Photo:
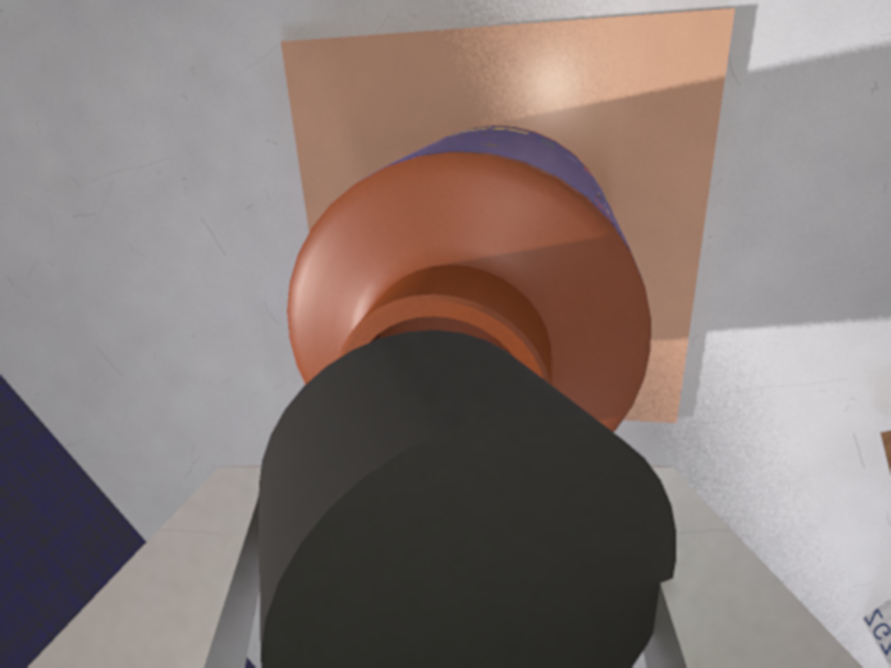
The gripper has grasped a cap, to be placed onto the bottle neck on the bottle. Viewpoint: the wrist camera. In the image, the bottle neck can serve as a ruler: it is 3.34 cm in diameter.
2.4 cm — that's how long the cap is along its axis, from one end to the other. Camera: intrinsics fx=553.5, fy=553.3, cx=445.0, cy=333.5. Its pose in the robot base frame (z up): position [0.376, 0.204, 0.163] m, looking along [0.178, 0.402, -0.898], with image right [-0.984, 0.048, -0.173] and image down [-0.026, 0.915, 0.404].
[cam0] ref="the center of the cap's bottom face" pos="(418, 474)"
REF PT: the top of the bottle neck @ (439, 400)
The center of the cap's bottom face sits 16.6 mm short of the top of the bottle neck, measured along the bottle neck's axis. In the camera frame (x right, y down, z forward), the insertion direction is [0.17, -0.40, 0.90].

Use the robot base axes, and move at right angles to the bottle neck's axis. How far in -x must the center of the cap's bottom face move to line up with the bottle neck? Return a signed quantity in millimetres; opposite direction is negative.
-0.5

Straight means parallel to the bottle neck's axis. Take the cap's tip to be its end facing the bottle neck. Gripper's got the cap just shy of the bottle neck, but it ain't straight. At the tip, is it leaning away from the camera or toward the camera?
Away

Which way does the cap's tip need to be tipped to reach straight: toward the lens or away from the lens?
Toward the lens, by 15°.

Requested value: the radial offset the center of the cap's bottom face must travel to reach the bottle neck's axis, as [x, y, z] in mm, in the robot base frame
[0.5, -0.9, 0.0]

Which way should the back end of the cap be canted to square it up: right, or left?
It should be canted left.

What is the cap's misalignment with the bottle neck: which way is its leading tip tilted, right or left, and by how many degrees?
Left, 25 degrees

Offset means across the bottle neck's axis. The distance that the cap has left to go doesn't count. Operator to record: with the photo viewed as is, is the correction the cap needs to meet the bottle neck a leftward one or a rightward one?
Leftward

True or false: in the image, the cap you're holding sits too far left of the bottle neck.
False

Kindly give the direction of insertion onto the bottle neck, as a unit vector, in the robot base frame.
[0.00, 0.00, -1.00]

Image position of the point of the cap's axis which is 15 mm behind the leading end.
(459, 552)

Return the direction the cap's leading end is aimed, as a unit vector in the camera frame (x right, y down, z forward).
[-0.31, -0.29, 0.91]

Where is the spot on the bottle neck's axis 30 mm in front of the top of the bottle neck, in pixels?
(385, 550)

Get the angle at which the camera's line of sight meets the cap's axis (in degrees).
35

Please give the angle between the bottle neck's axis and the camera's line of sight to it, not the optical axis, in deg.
33

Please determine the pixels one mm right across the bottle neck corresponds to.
6.6

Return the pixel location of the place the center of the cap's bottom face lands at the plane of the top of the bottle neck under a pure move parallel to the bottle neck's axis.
(442, 405)

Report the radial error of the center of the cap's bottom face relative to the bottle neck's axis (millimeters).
1.0
